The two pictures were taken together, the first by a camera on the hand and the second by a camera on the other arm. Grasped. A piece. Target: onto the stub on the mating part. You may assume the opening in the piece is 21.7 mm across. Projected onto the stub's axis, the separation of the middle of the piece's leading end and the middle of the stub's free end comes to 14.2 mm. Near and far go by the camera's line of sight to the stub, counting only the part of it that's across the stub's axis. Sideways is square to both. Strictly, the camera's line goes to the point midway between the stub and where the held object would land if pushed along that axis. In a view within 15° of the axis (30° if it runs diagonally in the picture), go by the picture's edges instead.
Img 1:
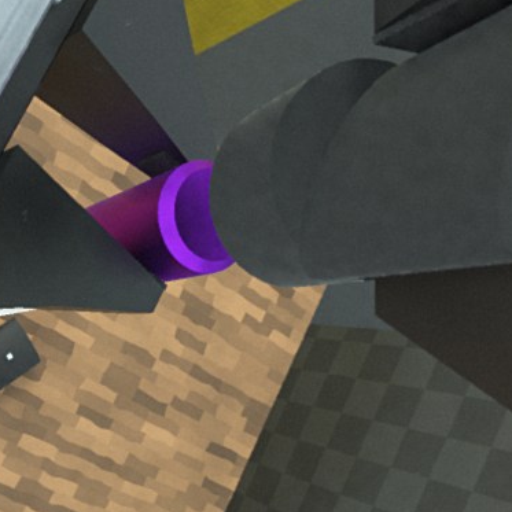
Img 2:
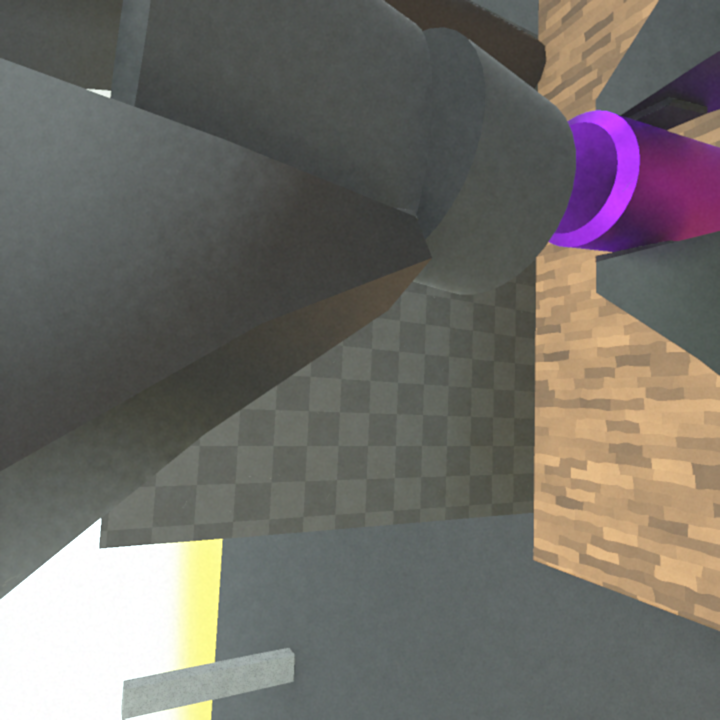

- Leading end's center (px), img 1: (293, 195)
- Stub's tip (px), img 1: (212, 214)
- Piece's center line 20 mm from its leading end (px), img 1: (374, 169)
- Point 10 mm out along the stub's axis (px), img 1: (250, 203)
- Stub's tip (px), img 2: (568, 179)
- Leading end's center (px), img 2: (483, 197)
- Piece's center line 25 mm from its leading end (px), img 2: (355, 135)
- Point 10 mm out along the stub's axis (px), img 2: (523, 170)
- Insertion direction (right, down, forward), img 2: [0.88, -0.03, 0.48]
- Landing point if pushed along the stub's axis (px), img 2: (546, 207)
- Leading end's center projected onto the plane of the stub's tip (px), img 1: (236, 212)
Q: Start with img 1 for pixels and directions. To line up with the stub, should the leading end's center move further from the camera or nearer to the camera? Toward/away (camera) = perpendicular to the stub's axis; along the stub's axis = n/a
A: Nearer
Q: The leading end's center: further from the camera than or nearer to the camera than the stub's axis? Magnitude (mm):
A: 5.5 mm further
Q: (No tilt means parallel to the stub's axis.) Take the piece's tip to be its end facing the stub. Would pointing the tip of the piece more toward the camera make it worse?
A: No
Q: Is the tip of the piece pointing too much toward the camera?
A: No
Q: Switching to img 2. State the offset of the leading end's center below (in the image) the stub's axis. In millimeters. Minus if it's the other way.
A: 4.9
